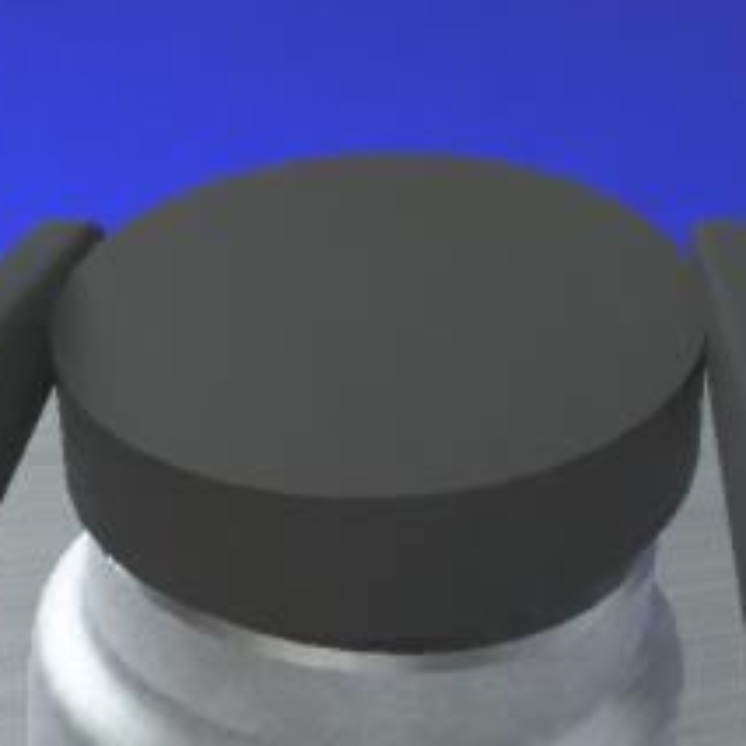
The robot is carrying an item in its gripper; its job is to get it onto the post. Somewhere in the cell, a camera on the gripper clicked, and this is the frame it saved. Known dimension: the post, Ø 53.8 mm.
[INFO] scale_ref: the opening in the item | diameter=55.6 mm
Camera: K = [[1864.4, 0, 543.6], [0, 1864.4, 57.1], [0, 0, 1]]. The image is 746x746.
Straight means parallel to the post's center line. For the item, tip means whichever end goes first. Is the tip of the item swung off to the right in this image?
Yes.
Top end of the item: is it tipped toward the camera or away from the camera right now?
toward
